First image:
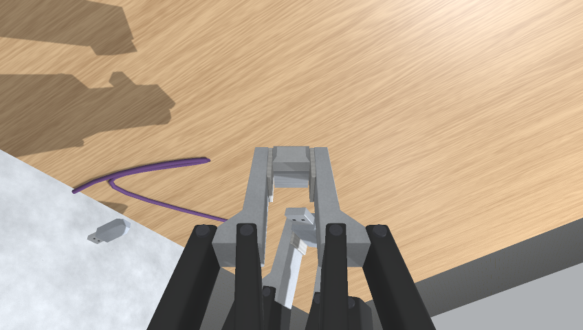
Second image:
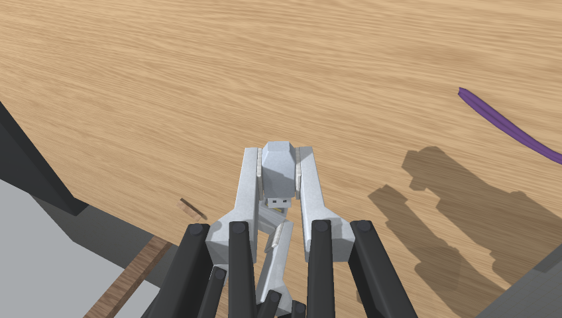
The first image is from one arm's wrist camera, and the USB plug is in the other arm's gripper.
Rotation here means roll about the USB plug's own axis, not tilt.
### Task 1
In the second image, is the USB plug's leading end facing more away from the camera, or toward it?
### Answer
Away

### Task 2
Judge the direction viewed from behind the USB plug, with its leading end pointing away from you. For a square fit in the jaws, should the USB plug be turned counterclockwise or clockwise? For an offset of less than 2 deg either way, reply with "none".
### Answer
none

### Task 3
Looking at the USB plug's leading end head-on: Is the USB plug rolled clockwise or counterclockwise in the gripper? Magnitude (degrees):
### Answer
0 deg
